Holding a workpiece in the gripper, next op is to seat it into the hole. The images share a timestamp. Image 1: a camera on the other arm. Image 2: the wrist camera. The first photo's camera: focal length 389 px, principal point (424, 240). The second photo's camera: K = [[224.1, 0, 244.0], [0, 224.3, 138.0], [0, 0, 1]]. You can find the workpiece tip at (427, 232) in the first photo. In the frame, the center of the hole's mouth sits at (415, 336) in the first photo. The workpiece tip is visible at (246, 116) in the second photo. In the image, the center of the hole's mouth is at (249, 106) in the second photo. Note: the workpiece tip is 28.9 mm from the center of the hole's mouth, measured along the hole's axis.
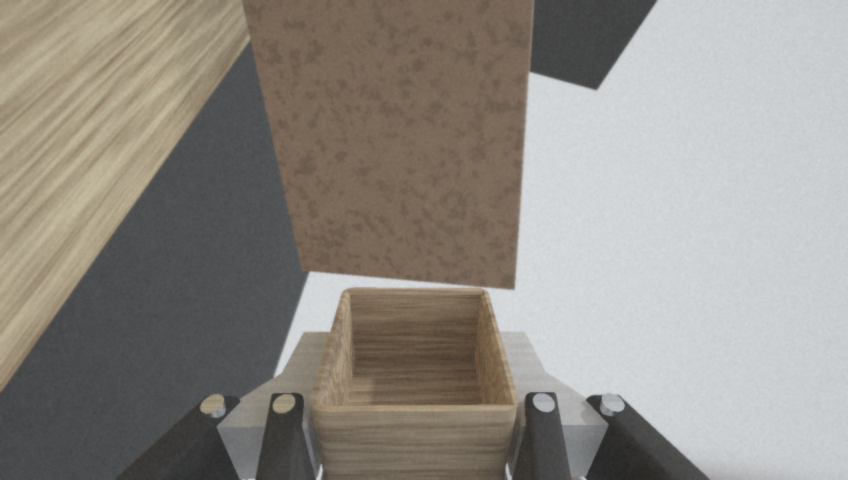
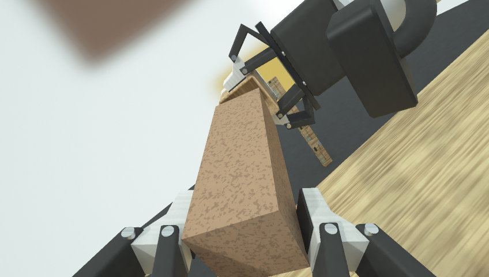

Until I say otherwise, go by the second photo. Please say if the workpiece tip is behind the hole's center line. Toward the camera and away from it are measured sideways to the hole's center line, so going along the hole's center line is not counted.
no
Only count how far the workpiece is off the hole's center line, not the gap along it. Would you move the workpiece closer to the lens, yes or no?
No
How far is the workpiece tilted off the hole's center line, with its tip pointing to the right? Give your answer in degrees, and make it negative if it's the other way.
-1
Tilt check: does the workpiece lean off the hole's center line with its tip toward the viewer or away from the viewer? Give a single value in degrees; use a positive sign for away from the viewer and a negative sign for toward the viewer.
-4
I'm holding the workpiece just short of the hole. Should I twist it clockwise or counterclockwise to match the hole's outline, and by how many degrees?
Counterclockwise, 15 degrees.
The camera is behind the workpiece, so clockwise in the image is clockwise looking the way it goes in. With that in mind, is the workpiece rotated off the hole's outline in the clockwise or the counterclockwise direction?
It's rotated off in the clockwise direction.
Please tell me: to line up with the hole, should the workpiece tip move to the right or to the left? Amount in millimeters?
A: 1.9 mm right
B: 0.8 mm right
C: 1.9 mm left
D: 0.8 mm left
A
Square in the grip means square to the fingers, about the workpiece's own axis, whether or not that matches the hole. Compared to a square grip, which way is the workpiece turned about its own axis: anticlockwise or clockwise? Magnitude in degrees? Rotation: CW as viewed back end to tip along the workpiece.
anticlockwise, 23°
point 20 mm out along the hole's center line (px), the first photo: (415, 268)
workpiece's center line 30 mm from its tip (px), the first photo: (419, 83)
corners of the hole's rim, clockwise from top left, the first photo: (349, 291), (481, 291), (508, 401), (320, 402)
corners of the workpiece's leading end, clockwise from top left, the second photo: (215, 106), (258, 87), (276, 126), (236, 142)
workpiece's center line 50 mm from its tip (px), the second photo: (247, 151)
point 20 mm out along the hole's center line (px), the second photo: (248, 114)
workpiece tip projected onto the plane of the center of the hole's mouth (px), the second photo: (247, 104)
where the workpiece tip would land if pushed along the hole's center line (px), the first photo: (425, 335)
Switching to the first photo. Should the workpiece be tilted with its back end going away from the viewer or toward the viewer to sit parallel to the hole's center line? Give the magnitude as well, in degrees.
toward, 1°
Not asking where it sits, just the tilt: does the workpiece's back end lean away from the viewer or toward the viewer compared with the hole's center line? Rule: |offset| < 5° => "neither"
neither
